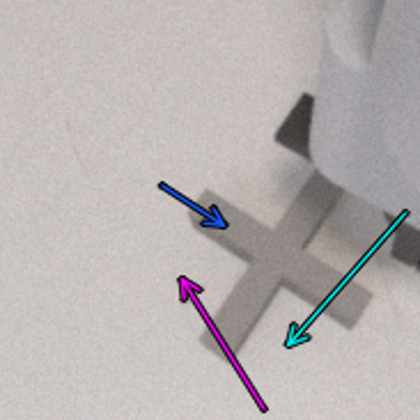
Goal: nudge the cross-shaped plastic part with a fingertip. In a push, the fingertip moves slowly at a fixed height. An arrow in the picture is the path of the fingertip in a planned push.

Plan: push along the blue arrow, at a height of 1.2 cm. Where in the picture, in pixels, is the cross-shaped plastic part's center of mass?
[277, 259]

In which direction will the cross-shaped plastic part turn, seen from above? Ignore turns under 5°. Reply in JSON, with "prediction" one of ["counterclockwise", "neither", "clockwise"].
{"prediction": "neither"}
